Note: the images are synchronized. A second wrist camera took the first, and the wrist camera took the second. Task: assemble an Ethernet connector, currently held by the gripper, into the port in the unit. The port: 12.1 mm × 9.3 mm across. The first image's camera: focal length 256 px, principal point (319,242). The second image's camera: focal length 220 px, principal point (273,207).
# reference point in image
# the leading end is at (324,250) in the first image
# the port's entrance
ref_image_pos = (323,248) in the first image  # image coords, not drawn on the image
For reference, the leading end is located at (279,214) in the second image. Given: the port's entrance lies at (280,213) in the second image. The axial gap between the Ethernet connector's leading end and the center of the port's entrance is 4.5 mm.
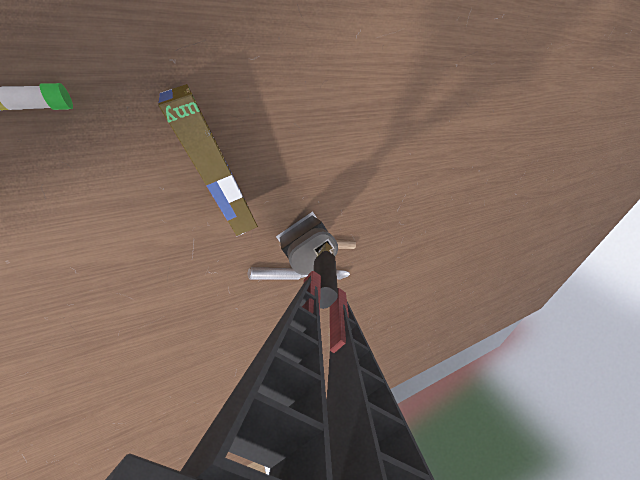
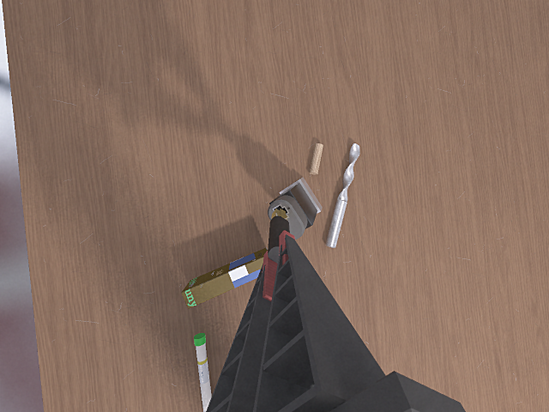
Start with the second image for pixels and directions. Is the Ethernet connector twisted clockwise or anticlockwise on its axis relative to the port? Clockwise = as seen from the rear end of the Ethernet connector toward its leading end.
anticlockwise

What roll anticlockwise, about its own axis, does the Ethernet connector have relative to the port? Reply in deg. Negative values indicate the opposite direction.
+20

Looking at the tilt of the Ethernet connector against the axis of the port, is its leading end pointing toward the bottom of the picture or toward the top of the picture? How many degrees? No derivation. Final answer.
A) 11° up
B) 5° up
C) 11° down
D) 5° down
A

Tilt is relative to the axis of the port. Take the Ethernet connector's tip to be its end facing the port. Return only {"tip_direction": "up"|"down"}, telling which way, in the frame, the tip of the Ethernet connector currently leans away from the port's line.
{"tip_direction": "up"}

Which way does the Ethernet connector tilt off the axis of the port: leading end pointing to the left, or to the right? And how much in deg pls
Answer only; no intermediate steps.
14° left

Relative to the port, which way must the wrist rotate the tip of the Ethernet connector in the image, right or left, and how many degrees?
Right, 14 degrees

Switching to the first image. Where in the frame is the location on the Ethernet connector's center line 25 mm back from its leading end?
(324,268)

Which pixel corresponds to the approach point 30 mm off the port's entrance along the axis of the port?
(332,259)

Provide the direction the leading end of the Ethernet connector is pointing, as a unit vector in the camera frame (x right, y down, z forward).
[0.02, -0.44, 0.90]

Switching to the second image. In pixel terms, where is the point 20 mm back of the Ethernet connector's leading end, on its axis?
(279,226)

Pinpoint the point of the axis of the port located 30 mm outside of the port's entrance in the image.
(270,223)

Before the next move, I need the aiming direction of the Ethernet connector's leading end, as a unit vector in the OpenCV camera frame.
[0.02, -0.44, 0.90]

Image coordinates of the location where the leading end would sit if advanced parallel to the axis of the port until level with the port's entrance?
(280,213)

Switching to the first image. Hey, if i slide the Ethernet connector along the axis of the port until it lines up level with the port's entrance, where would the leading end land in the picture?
(323,248)
